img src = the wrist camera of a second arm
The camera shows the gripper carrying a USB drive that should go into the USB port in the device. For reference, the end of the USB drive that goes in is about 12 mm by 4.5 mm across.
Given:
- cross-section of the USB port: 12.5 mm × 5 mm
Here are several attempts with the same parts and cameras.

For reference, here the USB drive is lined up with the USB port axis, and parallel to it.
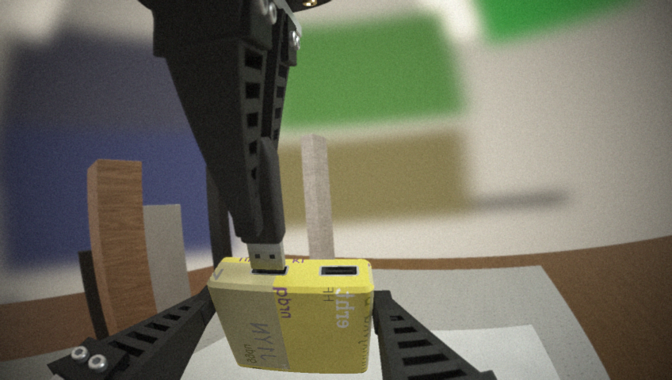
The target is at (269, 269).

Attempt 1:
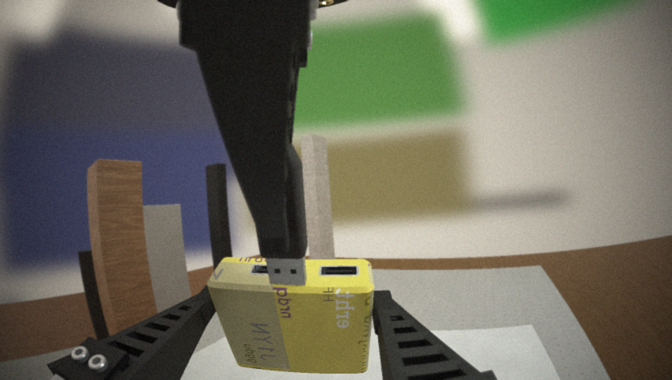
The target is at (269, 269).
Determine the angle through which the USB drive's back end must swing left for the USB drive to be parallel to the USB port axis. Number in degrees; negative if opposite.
0
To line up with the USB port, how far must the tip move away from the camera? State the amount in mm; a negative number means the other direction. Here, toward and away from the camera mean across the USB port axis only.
8.8
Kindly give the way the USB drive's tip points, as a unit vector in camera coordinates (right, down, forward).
[0.03, 0.95, 0.31]

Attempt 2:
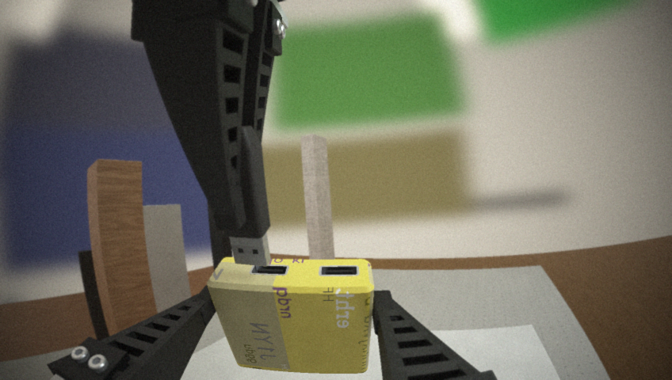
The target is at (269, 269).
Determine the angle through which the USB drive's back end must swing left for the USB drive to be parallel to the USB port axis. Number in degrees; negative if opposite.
0
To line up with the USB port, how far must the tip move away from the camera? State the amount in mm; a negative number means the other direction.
2.0
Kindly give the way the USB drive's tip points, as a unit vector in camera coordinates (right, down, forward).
[0.03, 0.95, 0.32]

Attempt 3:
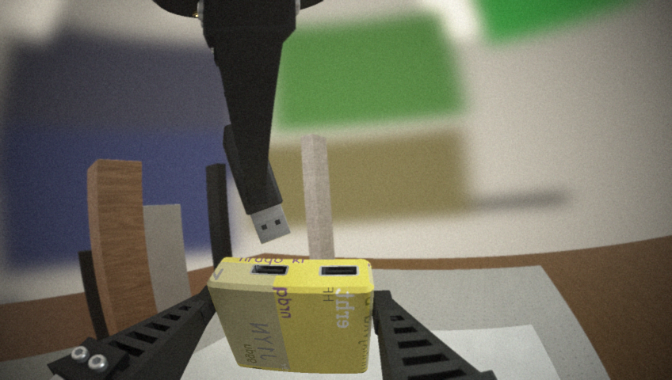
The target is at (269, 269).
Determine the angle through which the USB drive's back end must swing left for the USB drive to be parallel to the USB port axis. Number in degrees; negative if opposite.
-13
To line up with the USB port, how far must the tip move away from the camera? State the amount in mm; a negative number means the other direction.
-9.0
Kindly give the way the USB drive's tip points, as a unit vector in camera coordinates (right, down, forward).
[0.31, 0.94, 0.12]
